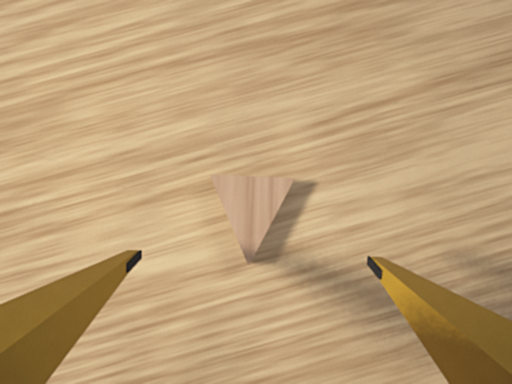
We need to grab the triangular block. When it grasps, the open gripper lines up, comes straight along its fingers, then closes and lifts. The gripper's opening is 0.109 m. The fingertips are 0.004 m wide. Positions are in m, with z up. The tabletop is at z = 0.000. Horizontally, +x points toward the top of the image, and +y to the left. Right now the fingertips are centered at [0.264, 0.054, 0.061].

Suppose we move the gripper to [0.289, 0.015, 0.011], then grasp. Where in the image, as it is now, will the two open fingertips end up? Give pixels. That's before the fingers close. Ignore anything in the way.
[229, 207] and [400, 211]

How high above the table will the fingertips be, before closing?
0.011 m

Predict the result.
A finger hits the triangular block on the way in.

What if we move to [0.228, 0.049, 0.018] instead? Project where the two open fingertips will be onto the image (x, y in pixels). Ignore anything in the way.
[172, 308] and [353, 313]

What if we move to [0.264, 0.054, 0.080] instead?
[129, 258] and [382, 265]

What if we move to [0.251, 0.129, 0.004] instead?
[54, 266] and [223, 270]

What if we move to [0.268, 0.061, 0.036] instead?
[144, 242] and [339, 248]
